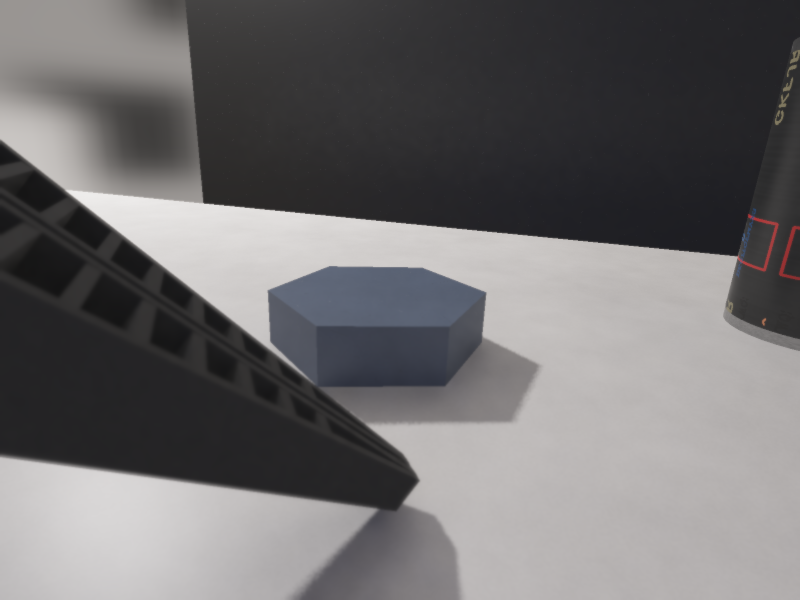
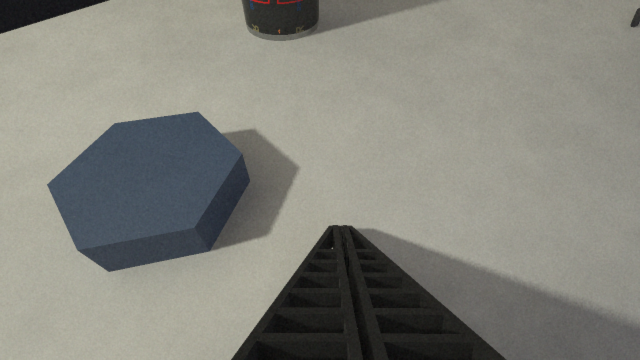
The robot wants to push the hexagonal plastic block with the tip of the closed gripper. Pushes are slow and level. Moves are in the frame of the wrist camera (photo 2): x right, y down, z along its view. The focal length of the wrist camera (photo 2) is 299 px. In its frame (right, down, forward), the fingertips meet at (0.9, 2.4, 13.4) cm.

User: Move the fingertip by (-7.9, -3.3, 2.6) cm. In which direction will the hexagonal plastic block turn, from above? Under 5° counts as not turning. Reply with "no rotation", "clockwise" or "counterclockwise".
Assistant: counterclockwise
